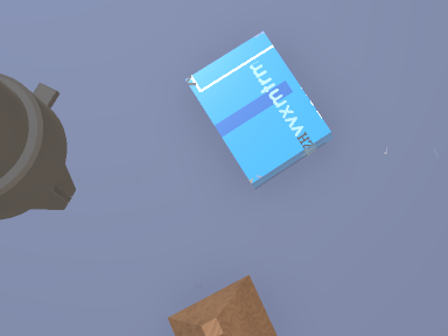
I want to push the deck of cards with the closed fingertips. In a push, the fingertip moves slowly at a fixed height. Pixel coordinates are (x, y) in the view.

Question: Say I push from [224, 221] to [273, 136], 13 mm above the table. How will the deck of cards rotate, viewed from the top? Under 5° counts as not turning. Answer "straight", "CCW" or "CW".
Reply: CCW
